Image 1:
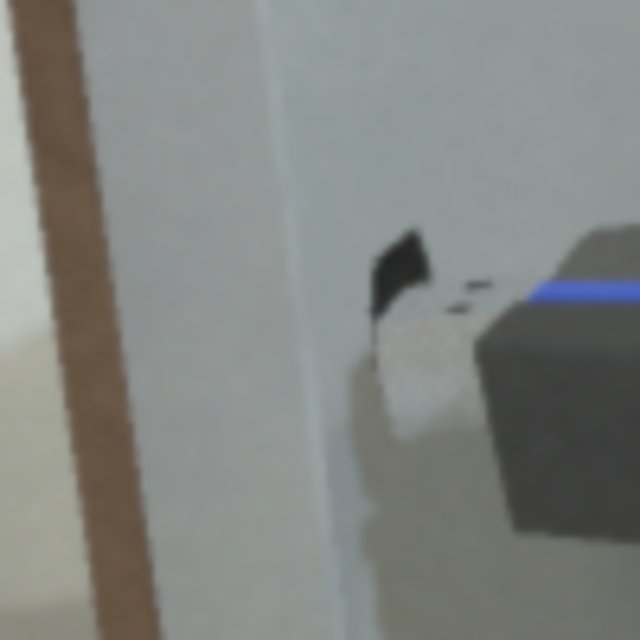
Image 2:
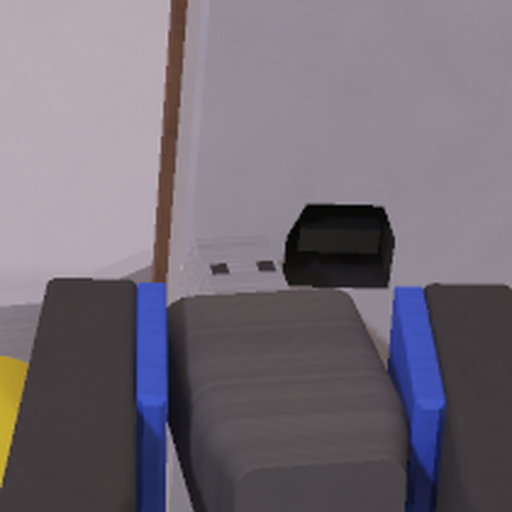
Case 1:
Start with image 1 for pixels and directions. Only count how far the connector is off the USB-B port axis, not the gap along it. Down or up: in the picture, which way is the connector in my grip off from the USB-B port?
down
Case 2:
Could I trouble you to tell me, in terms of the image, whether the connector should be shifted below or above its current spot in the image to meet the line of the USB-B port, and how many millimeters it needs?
Above, 4.0 mm
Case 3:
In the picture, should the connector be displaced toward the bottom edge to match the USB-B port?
No
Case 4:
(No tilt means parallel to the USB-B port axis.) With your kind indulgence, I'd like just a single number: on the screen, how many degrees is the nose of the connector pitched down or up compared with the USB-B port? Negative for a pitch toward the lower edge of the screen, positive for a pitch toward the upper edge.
-11°
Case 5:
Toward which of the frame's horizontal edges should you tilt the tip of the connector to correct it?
Toward the top edge
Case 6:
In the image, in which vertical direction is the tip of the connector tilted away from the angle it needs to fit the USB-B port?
Down
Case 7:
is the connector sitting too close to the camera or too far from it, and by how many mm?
too close to the camera, 8.2 mm
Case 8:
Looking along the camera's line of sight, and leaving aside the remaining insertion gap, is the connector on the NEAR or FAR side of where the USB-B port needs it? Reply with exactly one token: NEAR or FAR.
NEAR
